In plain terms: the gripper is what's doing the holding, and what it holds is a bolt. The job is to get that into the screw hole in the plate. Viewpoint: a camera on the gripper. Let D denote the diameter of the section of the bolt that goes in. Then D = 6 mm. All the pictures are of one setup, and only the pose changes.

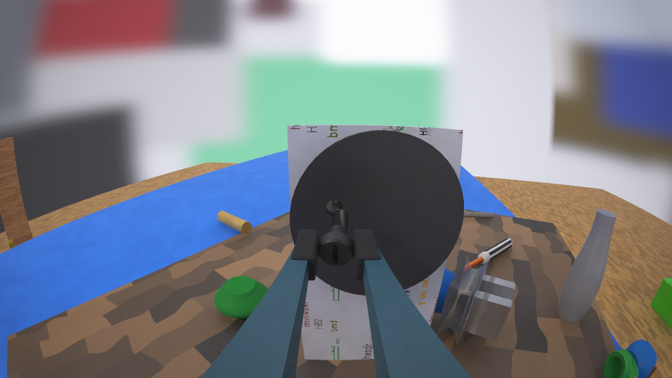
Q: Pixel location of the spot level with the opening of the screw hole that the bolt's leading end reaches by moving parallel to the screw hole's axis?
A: (340, 206)
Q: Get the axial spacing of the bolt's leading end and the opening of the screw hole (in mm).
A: 9.3 mm

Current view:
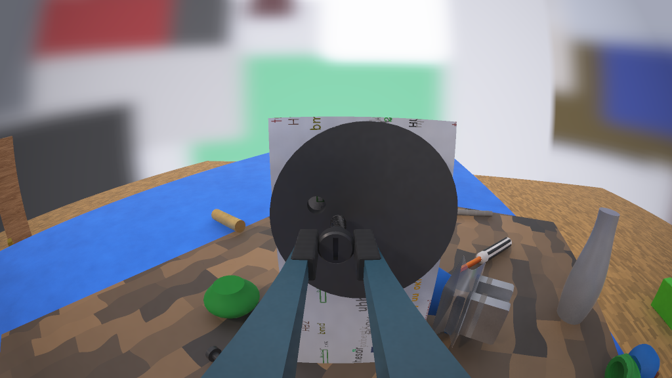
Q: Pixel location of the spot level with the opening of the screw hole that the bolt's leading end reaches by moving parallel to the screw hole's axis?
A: (338, 219)
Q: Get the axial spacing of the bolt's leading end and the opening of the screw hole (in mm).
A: 2.5 mm

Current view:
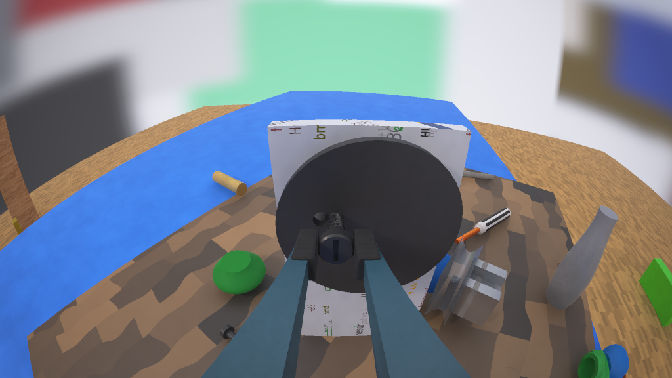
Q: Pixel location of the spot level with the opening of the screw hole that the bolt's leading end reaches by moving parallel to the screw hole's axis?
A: (335, 218)
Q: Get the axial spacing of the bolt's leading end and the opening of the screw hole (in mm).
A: 0.6 mm
